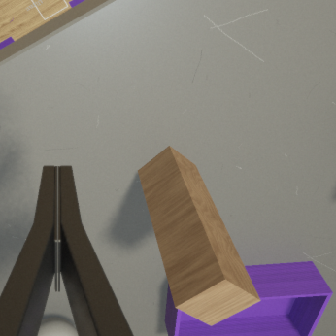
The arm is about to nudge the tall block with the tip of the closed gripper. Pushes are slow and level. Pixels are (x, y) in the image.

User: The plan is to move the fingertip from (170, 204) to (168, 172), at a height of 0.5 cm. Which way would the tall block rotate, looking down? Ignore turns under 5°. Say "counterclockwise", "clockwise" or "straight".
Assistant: clockwise
